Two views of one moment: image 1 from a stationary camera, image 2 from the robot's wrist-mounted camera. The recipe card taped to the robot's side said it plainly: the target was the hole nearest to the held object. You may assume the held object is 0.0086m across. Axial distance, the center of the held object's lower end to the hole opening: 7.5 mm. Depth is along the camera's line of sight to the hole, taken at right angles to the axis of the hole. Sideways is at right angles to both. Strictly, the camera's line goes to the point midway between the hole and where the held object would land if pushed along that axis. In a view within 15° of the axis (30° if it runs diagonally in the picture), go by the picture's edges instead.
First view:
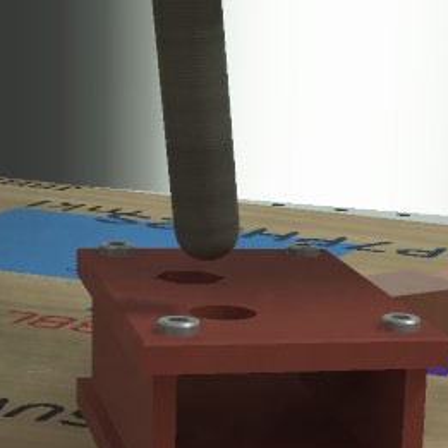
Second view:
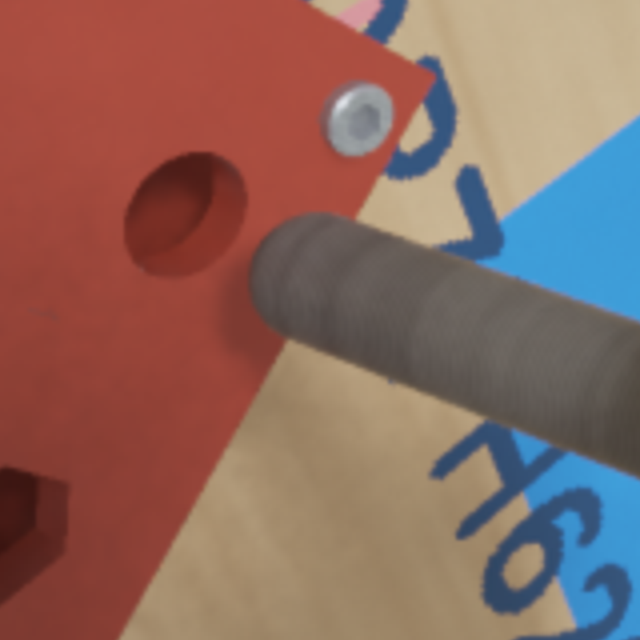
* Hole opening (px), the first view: (222,312)
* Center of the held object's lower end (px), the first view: (209,258)
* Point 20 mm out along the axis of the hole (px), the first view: (226,165)
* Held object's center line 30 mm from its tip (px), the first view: (190,34)
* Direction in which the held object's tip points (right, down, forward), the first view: [0.00, 0.91, 0.42]
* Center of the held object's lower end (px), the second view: (271,260)
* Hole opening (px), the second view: (187,215)
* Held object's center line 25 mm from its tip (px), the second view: (565,371)
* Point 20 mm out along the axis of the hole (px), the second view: (360,324)
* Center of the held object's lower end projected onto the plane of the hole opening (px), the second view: (210,222)
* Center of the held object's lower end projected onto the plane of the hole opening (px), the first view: (208,313)

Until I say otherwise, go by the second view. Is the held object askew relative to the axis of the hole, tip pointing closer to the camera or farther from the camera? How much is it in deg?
Closer, 6°

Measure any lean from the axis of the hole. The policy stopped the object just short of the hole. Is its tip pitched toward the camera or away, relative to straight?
Its tip is pitched toward the camera.

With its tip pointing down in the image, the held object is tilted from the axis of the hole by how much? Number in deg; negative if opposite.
8

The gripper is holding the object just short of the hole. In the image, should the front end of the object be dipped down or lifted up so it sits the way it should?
up

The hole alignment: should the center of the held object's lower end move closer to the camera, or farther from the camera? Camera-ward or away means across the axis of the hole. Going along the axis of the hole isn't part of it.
Closer

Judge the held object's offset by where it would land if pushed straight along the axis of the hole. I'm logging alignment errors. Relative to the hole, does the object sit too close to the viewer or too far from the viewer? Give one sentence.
It sits too far from the viewer.
